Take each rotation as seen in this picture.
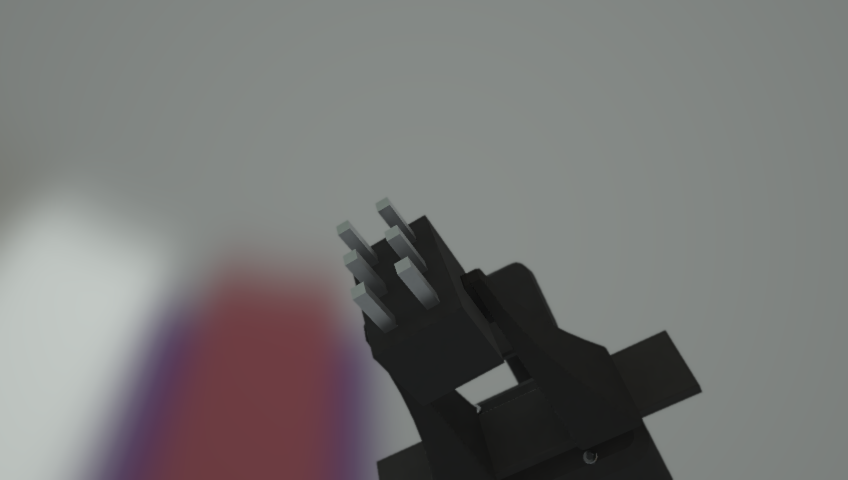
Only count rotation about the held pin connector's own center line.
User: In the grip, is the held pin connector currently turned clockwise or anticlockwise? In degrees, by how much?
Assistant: anticlockwise, 3.6°
